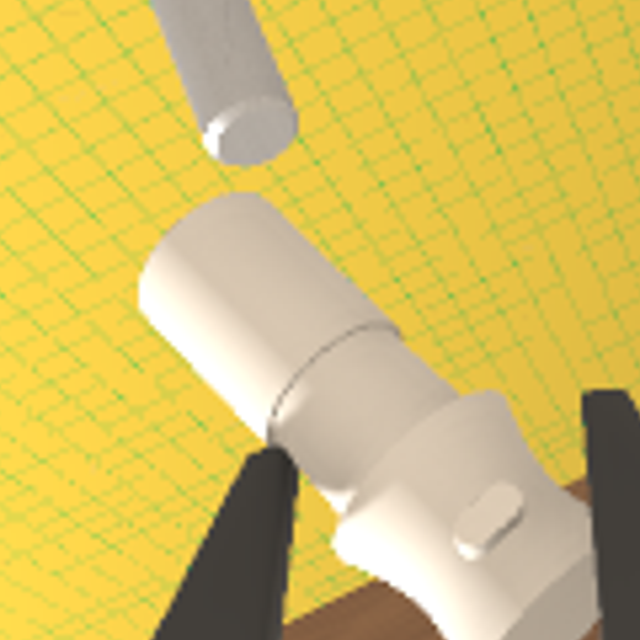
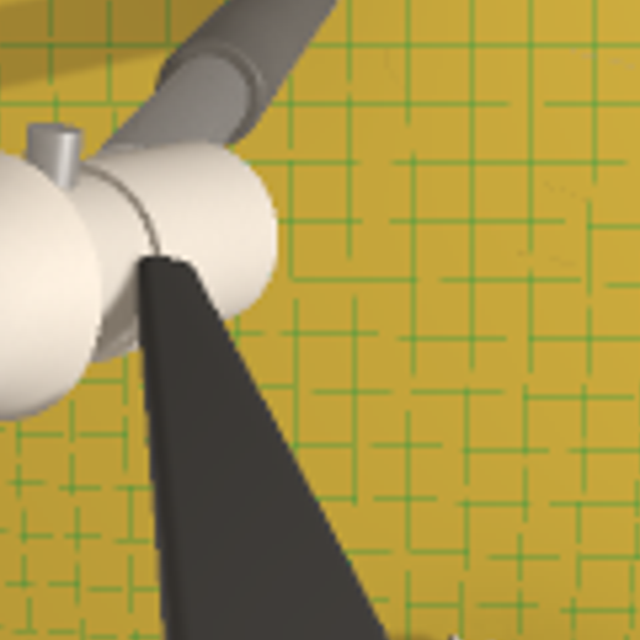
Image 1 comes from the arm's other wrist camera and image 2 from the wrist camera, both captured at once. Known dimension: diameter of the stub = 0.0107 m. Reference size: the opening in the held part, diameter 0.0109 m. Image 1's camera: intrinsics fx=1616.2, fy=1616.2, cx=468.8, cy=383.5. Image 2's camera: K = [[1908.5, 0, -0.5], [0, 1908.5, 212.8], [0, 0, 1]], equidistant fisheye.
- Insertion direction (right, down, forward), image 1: [-0.36, -0.79, 0.49]
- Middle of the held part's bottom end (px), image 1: [205, 257]
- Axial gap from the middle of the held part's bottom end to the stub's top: 12 mm
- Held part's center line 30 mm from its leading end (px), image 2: [21, 277]
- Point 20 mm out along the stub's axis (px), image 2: [80, 249]
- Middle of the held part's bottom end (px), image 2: [197, 232]

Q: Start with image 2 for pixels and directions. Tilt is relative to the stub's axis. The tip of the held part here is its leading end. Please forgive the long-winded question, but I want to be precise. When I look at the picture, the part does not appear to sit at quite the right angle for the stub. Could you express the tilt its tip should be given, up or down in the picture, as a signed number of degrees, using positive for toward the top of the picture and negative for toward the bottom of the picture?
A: +6°

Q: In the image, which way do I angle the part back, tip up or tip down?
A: Tip up
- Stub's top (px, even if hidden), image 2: [124, 196]

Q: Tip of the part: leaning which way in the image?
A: Right

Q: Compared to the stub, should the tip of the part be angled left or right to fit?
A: Left.
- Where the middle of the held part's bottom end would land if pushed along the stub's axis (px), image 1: [176, 176]
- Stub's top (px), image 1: [255, 138]
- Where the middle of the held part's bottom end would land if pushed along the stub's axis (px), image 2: [217, 201]
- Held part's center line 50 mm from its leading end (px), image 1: [527, 583]

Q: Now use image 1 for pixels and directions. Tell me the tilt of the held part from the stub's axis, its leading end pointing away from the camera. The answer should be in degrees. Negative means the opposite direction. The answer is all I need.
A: -3
